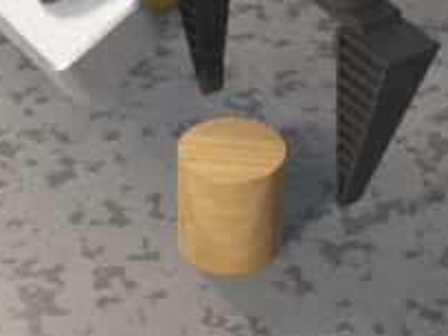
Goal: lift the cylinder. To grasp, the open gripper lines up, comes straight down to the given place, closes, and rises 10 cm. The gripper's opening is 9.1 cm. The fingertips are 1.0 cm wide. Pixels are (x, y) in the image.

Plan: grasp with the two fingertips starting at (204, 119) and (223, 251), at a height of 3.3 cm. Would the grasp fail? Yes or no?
No
